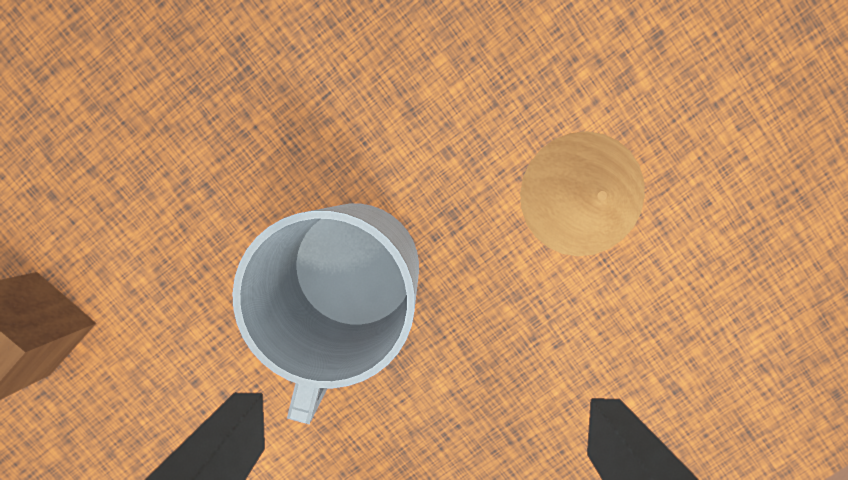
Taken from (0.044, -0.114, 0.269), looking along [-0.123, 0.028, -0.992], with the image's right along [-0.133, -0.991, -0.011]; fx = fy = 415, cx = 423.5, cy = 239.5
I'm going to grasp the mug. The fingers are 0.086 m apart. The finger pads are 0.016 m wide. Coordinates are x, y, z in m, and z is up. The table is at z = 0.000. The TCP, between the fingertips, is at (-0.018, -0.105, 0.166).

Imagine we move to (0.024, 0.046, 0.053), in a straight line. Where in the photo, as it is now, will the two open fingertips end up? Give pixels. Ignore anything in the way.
(55, 264) and (215, 266)

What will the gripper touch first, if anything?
The mug

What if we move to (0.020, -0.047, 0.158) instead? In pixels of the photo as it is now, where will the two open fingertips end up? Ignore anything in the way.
(48, 303) and (356, 308)
